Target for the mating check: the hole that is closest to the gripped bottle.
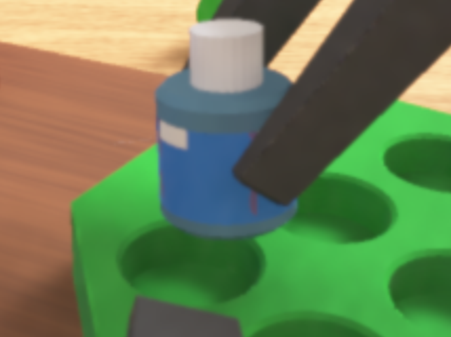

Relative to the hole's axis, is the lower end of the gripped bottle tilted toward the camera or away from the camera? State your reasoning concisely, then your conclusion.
Lower end at [228, 213]
30 mm back along its center line: [226, 91]
If it were straight, that would be at [235, 97]
The difference has a component of 6.8 px away from the camera
At about 1.91 px/mm, that's 6.8 / 1.91 = 3.6 mm
Its top leans asin(3.6 / 30) = 7° that way, so its lower end points toward the camera
Answer: toward
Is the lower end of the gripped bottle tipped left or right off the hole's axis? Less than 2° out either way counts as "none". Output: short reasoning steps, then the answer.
Lower end at [228, 213]
30 mm back along its center line: [226, 91]
If it were straight, that would be at [235, 97]
The difference has a component of 9.1 px left
At about 4.54 px/mm, that's 9.1 / 4.54 = 2.0 mm
Its top leans asin(2.0 / 30) = 4° that way, so its lower end points right
Answer: right
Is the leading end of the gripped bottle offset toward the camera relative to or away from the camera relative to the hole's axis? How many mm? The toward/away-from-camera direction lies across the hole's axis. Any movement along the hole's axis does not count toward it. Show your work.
Lower end at [228, 213], hole at [191, 258]
Gap along the axis ≈ 10.4 mm
Pushed straight in, it lands at [226, 249]
Its miss has a component of 10.6 px away from the camera
Scale that way ≈ 2.43 px/mm
Offset = 10.6 / 2.43 = 4.4 mm
Answer: 4.4 mm away
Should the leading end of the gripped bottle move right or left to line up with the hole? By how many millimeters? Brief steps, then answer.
Lower end at [228, 213], hole at [191, 258]
Gap along the axis ≈ 10.4 mm
Pushed straight in, it lands at [226, 249]
Its miss has a component of 34.3 px right
Scale that way ≈ 4.19 px/mm
Offset = 34.3 / 4.19 = 8.2 mm
Answer: 8.2 mm left
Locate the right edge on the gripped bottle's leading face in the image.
[287, 212]
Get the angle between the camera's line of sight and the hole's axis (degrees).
54
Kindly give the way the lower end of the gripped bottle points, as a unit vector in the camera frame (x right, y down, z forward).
[0.04, 0.93, 0.37]
